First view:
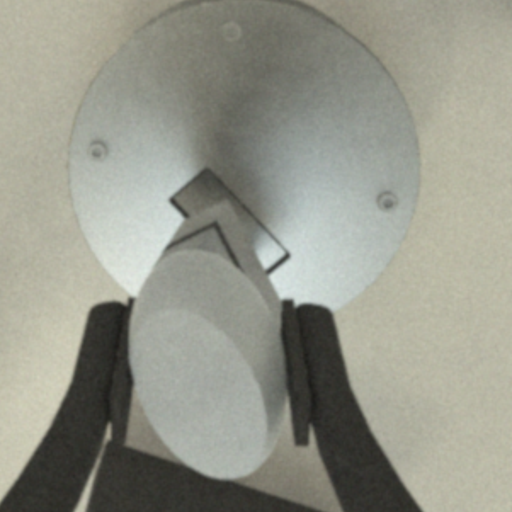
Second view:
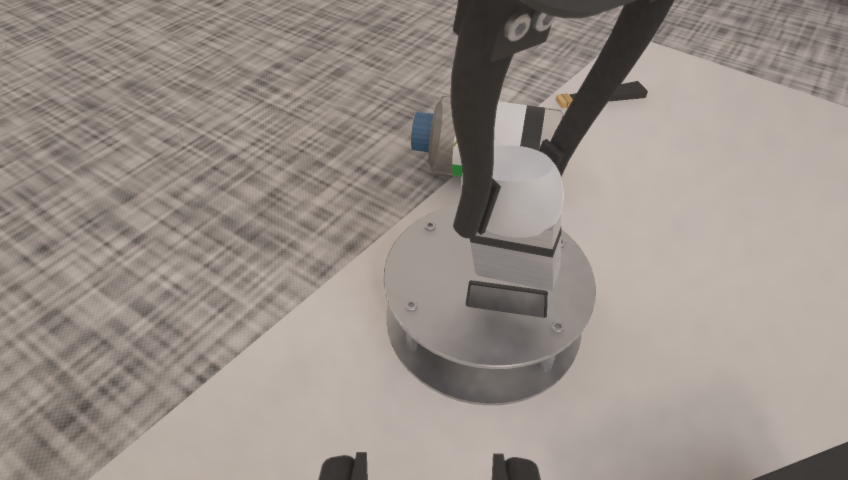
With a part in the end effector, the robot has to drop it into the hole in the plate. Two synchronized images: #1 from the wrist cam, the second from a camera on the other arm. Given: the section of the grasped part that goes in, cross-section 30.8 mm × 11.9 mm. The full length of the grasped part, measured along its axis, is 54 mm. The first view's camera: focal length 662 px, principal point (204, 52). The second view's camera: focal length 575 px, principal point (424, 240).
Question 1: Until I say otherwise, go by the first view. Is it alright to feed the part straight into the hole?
No. Swing the part's rear end 6 degrees right and 8 degrees to the far side, pivoting on its tip. Twist it 13 degrees counterclockwise, as seen from its rear end. Shift the part 1.7 mm left and 1.6 mm to the near side. Then guide it straight in.

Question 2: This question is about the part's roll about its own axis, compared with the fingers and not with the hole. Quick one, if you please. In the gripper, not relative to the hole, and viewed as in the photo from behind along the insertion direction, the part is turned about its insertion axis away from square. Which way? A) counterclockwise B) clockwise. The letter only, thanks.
A

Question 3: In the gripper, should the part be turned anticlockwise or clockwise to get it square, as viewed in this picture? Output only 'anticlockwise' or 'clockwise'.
clockwise
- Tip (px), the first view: (236, 266)
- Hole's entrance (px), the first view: (230, 228)
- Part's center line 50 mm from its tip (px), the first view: (202, 380)
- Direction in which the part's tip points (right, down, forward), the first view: [0.16, -0.04, 0.99]
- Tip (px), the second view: (517, 272)
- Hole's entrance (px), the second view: (506, 298)
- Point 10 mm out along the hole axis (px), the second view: (509, 283)
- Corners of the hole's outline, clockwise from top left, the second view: (471, 281), (545, 292), (544, 315), (467, 304)
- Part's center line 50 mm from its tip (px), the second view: (510, 171)
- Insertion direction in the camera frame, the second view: [0.00, 0.68, 0.73]
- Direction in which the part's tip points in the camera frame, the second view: [0.16, 0.70, 0.70]
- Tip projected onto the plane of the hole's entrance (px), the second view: (512, 299)
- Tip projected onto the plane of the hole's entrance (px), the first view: (236, 234)
